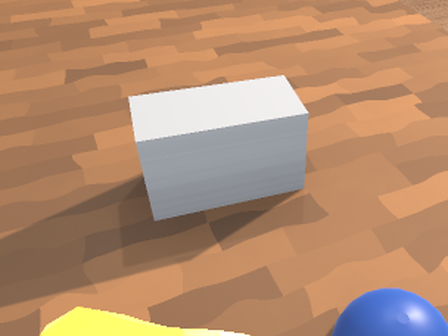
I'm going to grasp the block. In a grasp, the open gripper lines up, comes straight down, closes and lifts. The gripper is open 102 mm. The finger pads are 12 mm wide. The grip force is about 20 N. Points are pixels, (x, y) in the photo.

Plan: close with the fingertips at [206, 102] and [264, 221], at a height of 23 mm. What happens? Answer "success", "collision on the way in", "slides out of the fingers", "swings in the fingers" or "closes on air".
success
